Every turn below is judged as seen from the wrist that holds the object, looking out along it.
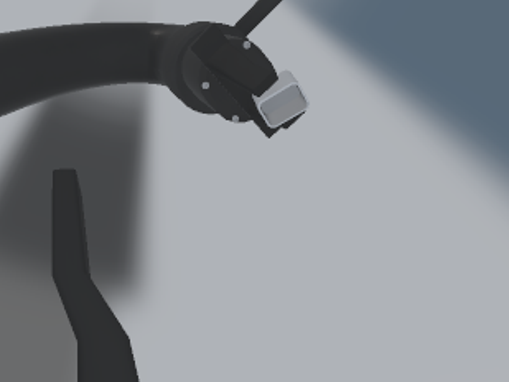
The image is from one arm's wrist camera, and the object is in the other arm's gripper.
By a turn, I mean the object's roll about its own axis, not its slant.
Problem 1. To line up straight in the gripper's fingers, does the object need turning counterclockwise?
no

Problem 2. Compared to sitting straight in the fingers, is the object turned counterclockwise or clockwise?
counterclockwise
